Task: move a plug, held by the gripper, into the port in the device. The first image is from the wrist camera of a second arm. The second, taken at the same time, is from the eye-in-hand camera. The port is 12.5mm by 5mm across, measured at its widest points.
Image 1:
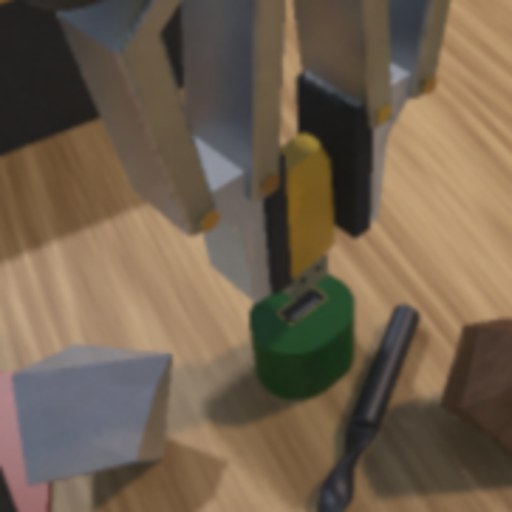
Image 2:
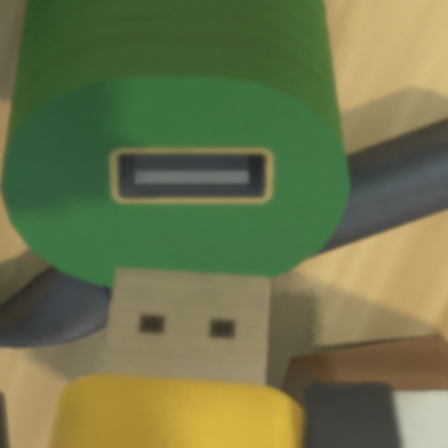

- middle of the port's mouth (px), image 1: (302, 305)
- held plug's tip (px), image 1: (306, 282)
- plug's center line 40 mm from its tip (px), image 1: (293, 175)
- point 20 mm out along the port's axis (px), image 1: (299, 254)
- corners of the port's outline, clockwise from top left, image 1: (278, 312), (313, 287), (326, 297), (291, 323)
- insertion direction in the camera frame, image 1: [0.02, 0.70, 0.71]
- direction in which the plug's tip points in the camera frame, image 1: [0.06, 0.64, 0.76]
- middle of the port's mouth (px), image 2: (191, 175)
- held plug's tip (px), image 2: (192, 289)
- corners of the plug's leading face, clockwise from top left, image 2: (116, 265), (270, 274), (268, 314), (117, 304)
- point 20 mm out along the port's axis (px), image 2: (193, 359)
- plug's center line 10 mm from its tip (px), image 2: (182, 392)
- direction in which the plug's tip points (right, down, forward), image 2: [0.10, -0.57, 0.82]
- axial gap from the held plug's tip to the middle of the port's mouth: 11.0 mm
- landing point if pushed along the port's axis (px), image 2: (191, 194)
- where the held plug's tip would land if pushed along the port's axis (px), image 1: (308, 309)
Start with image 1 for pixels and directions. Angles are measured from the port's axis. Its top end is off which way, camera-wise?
Toward the camera.
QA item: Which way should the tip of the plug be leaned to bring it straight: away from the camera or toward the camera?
The tip should be leaned 4° toward the camera.
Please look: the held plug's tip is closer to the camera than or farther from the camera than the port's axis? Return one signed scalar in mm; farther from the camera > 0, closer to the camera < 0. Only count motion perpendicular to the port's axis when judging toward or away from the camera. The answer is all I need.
-1.6
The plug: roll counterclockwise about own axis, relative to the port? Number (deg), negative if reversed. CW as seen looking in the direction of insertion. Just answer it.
0
